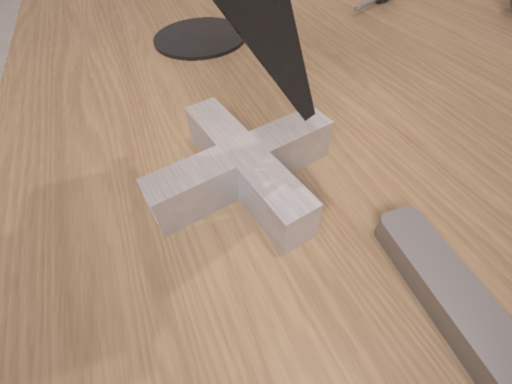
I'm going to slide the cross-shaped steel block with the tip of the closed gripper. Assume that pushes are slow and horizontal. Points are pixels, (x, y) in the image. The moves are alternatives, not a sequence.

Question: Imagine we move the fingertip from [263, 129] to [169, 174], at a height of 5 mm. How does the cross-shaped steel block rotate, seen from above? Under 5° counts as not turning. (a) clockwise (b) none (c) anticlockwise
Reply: c

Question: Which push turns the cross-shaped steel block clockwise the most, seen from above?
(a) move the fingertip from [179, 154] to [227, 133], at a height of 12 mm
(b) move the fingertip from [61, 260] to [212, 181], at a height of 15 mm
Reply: (a)

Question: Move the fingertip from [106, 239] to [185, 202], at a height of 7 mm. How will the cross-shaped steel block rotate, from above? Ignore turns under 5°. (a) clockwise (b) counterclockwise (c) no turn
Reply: c

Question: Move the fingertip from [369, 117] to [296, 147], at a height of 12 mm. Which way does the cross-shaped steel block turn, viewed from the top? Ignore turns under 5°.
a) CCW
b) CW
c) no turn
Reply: c

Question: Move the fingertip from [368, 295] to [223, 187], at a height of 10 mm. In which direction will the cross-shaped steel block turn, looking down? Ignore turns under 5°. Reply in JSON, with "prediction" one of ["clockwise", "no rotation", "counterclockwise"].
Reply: {"prediction": "clockwise"}

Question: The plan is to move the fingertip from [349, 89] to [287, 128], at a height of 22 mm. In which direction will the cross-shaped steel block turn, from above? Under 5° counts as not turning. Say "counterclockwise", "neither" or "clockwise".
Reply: neither
